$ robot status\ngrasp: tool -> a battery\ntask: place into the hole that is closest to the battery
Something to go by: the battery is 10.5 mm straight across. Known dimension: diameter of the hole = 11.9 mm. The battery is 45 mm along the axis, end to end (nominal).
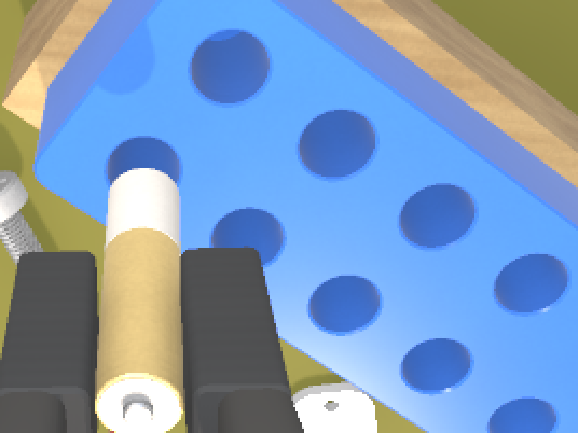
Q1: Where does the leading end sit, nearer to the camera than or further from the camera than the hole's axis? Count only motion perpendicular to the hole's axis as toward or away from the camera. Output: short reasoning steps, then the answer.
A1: Leading end at (144, 196), hole at (143, 171)
Gap along the axis ≈ 14.7 mm
Pushed straight in, it lands at (143, 153)
Its miss has a component of 18.3 px nearer to the camera
Scale that way ≈ 5.59 px/mm
Offset = 18.3 / 5.59 = 3.3 mm
So: Nearer

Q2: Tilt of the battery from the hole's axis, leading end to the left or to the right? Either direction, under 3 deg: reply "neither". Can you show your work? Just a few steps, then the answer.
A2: Leading end at (144, 196)
30 mm back along its center line: (140, 329)
If it were straight, that would be at (145, 311)
The difference has a component of 4.8 px to the left
At about 7.99 px/mm, that's 4.8 / 7.99 = 0.6 mm
Its tail end leans asin(0.6 / 30) = 1° that way, so its leading end points to the right
So: neither

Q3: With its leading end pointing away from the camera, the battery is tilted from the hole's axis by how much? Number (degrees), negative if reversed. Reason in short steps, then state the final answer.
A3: Leading end at (144, 196)
30 mm back along its center line: (140, 329)
If it were straight, that would be at (145, 311)
The difference has a component of 18.9 px further from the camera
At about 6.53 px/mm, that's 18.9 / 6.53 = 2.9 mm
Its tail end leans asin(2.9 / 30) = 6° that way, so its leading end points nearer to the camera
So: -6
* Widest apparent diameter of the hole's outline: 74 px
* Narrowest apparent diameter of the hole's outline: 65 px
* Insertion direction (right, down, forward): [0.06, -0.54, 0.84]
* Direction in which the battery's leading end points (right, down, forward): [0.08, -0.62, 0.78]
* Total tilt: 6 deg
